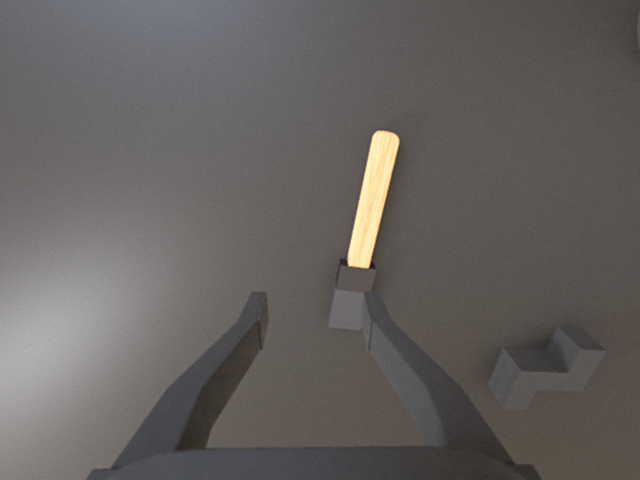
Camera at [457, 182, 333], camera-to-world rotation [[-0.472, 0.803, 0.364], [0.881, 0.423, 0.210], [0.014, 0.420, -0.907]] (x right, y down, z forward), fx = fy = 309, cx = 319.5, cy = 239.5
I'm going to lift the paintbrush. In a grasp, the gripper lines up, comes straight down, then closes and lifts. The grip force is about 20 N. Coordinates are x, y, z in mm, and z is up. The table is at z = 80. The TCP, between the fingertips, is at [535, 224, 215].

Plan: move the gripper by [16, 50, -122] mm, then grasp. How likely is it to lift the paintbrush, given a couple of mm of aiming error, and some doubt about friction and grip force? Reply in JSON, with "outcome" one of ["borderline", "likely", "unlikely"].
{"outcome": "borderline"}

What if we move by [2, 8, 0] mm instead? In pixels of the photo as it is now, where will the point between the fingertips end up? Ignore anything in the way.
[327, 315]

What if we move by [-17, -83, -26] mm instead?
[174, 178]

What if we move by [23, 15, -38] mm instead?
[319, 304]

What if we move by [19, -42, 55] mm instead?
[162, 412]

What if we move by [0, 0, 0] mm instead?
[315, 306]

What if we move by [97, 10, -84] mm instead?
[271, 333]

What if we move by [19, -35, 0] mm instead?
[229, 306]
